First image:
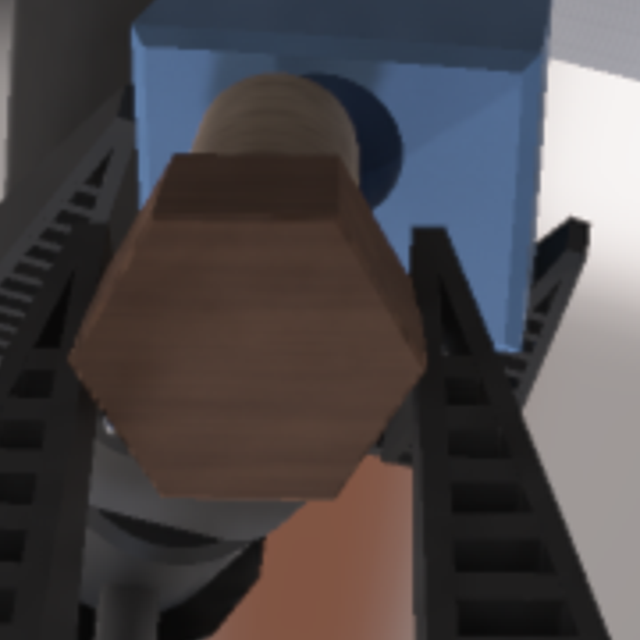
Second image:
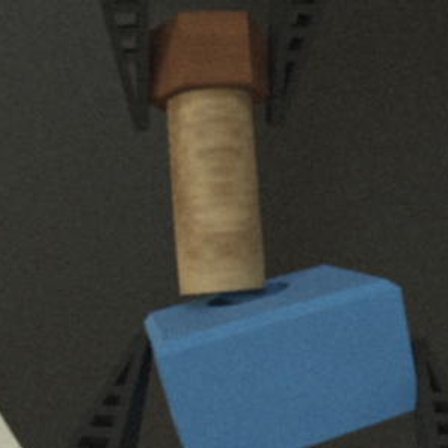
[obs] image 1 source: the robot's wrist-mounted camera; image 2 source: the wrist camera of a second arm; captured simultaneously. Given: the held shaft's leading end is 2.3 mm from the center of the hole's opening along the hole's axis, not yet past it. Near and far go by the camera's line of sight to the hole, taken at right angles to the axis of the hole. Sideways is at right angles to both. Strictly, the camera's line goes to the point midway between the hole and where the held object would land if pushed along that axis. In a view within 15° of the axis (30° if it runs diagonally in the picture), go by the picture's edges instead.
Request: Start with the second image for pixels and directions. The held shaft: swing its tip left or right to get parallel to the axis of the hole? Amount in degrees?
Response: 9° right
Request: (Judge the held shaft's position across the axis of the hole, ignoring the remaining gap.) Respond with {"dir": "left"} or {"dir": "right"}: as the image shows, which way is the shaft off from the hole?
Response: {"dir": "left"}
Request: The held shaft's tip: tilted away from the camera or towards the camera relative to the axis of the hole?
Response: Towards
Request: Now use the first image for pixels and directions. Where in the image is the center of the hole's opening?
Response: (323, 149)
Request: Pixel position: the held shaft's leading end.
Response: (276, 151)
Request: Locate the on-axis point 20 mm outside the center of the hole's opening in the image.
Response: (289, 217)
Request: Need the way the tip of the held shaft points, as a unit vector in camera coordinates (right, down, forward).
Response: [0.05, -0.38, 0.92]
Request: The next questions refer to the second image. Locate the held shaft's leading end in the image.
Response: (223, 290)
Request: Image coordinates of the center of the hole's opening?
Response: (247, 294)
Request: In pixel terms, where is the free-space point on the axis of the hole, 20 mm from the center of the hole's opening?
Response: (228, 212)
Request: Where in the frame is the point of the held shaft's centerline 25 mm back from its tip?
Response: (214, 186)
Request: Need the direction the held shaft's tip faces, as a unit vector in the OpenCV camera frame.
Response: [0.08, 0.99, 0.13]
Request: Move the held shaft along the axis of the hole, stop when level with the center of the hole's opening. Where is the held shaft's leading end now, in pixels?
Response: (225, 300)
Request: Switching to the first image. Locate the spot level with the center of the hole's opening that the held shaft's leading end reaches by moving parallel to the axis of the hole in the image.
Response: (280, 144)
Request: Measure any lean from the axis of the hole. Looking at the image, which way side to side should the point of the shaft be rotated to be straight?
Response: Right
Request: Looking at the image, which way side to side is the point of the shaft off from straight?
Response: Left
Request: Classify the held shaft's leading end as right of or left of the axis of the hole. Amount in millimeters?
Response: 5.1 mm left
